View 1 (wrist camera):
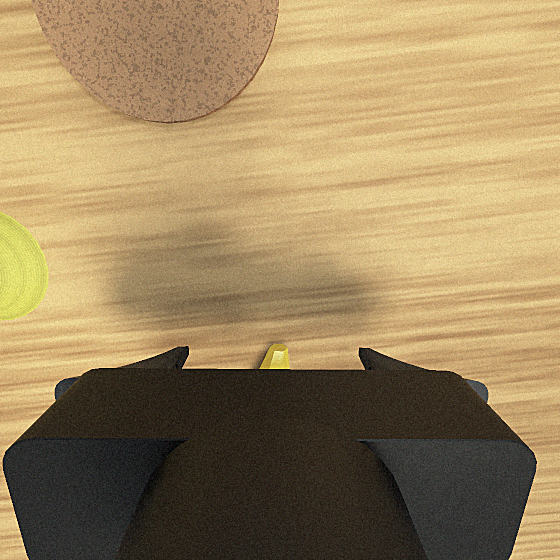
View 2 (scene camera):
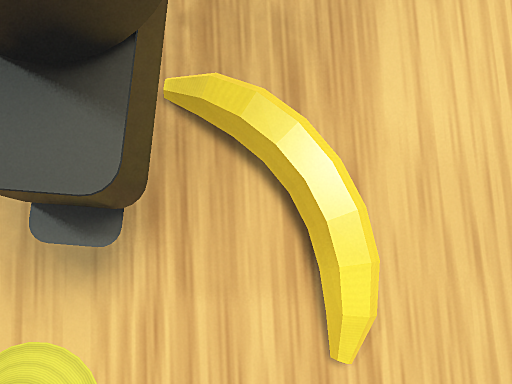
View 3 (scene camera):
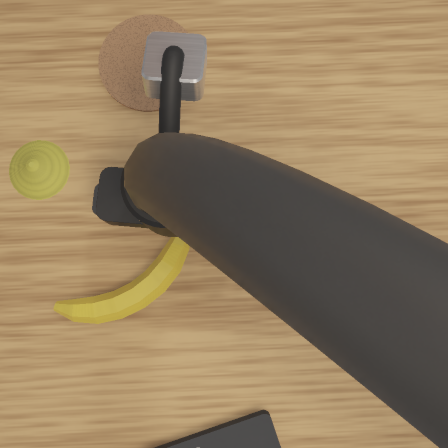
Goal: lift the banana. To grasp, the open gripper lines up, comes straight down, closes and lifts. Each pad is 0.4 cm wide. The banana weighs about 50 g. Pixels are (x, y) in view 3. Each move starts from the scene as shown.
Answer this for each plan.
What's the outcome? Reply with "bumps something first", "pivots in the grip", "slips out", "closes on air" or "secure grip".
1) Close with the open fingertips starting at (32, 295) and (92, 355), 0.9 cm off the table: closes on air
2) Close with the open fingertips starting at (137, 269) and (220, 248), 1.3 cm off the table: slips out
